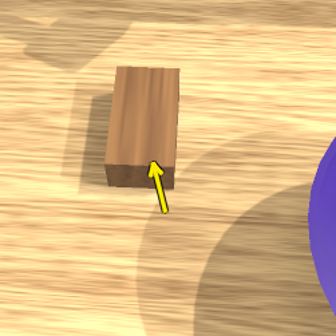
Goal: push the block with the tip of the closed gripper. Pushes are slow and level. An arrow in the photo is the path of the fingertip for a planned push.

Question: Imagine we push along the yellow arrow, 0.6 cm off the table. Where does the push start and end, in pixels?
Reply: From (165, 211) to (153, 163)

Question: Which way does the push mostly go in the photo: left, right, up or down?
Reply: up

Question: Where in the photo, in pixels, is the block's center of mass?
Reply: (144, 126)

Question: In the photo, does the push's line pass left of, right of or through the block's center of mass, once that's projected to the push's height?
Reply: Through it

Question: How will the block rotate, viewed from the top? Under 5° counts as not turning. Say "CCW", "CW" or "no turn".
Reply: no turn
